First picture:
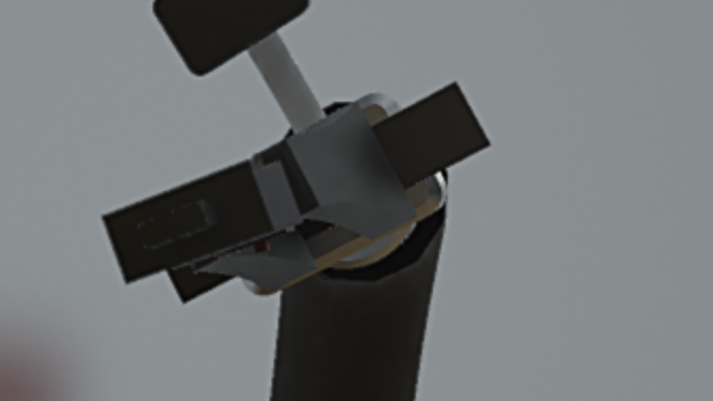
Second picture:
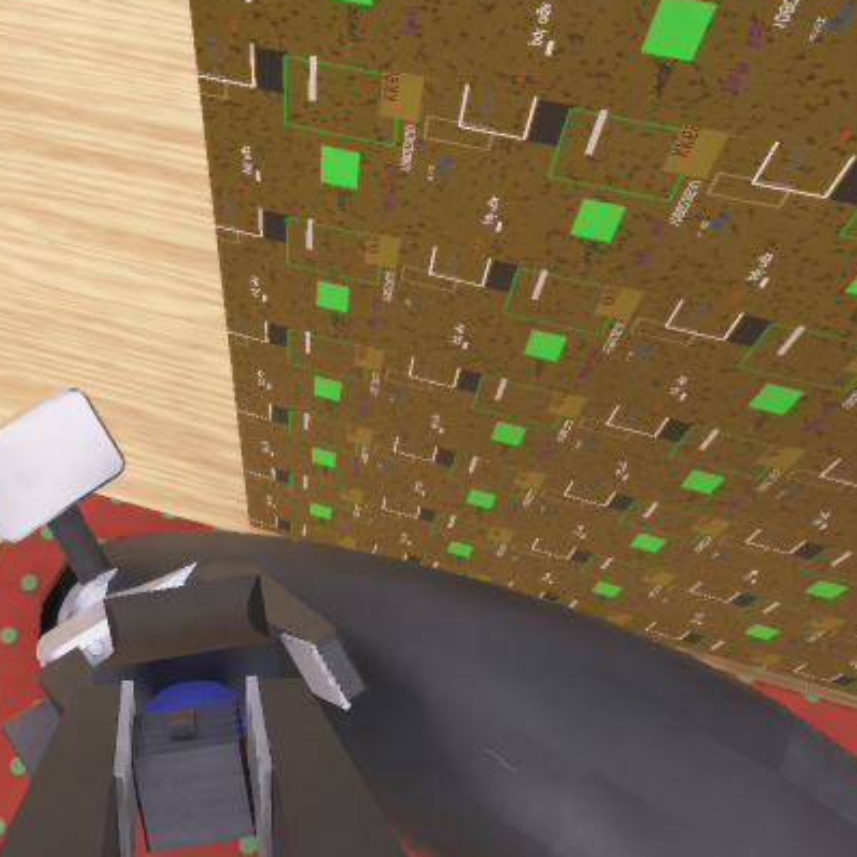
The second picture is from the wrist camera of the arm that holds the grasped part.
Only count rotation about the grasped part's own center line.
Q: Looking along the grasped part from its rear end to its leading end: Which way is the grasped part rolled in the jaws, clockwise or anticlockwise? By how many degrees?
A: 8° anticlockwise

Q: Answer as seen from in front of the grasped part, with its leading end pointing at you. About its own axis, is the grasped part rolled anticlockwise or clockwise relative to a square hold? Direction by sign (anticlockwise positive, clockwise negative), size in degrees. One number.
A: -8

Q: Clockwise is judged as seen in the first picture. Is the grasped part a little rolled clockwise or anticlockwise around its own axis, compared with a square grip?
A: Clockwise

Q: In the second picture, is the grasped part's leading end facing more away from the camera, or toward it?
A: Away
